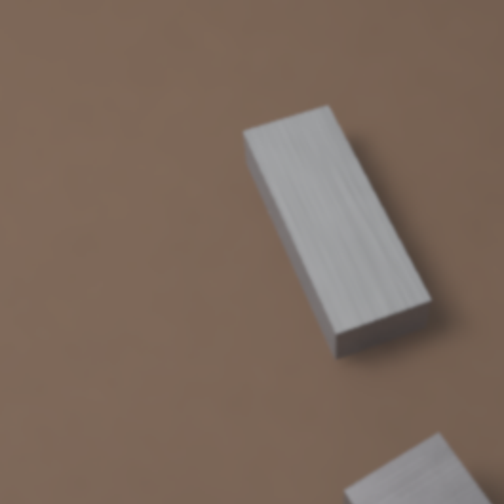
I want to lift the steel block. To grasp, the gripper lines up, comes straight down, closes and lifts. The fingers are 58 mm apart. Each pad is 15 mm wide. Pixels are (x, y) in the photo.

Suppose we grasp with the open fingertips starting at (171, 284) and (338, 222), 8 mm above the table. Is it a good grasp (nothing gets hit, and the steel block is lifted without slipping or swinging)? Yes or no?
No
